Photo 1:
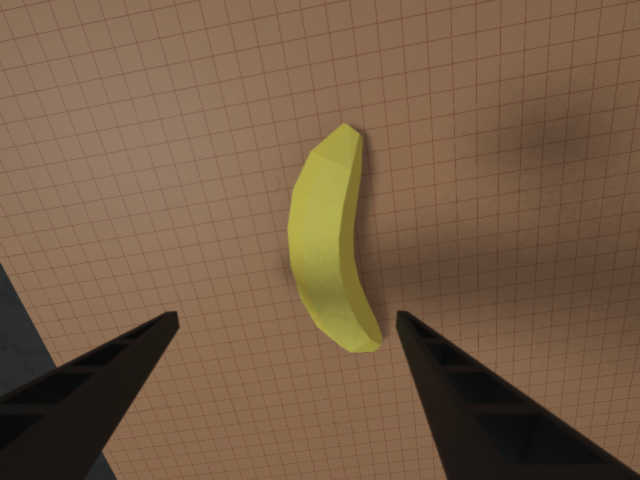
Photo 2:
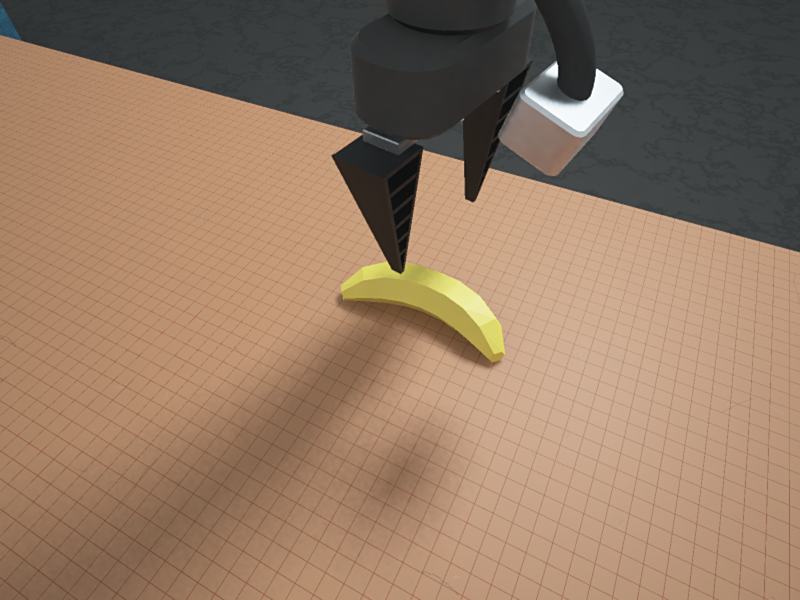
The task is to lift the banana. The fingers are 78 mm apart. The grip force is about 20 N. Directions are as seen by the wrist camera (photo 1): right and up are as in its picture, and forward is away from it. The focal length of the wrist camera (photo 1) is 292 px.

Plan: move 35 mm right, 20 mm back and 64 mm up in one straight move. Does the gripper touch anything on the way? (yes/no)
no

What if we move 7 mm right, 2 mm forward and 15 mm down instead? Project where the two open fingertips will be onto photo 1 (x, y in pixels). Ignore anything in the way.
(200, 358) and (414, 358)
